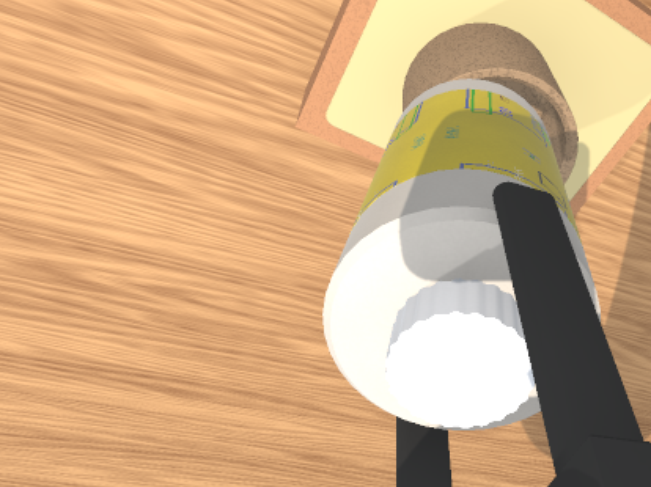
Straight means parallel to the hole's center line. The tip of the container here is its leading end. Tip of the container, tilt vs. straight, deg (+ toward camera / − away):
-11°
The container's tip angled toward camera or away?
away
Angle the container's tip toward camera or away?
toward
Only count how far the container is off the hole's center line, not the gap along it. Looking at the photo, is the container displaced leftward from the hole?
Yes
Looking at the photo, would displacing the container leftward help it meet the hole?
No
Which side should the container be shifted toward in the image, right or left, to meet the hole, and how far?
Right, 8.9 mm
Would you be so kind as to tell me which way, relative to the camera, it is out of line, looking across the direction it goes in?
Toward the camera
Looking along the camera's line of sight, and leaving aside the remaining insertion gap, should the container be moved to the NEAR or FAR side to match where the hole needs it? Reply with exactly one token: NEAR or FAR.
FAR
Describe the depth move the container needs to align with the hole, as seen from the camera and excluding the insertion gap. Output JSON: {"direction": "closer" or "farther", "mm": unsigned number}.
{"direction": "farther", "mm": 10.4}
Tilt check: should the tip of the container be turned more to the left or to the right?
left
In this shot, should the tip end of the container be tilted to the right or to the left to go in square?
It should be tilted to the left.
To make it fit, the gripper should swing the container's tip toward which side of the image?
Left
